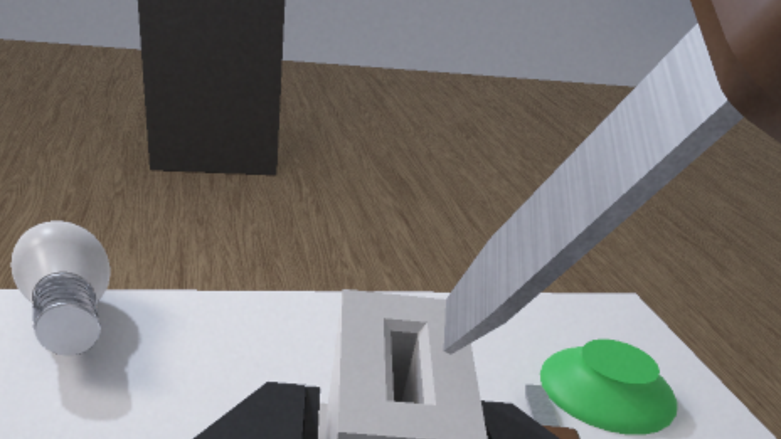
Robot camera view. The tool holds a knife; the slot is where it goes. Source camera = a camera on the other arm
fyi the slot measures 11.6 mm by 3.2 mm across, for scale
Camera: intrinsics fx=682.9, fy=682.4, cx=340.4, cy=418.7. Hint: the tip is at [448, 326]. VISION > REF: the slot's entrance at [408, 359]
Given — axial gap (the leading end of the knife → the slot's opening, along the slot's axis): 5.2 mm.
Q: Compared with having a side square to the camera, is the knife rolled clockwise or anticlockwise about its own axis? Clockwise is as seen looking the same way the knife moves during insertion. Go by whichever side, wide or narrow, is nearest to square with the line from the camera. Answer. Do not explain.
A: Anticlockwise
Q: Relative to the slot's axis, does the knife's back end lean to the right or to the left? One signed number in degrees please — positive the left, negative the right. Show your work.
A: Tip at [448, 326]
30 mm back along its center line: [696, 89]
If it were straight, that would be at [539, 2]
The difference has a component of 173.9 px to the right
At about 14.34 px/mm, that's 173.9 / 14.34 = 12.1 mm
Its back end leans asin(12.1 / 30) = 24° that way, so its tip points to the left
Answer: -24
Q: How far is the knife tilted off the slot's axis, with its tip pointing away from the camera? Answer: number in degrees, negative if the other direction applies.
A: 6
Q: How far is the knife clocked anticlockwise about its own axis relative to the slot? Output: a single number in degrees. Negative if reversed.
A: -3
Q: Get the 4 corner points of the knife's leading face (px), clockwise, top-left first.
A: [446, 299], [453, 302], [451, 354], [443, 351]
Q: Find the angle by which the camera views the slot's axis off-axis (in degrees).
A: 49
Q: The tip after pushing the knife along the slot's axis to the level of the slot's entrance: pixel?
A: [438, 363]
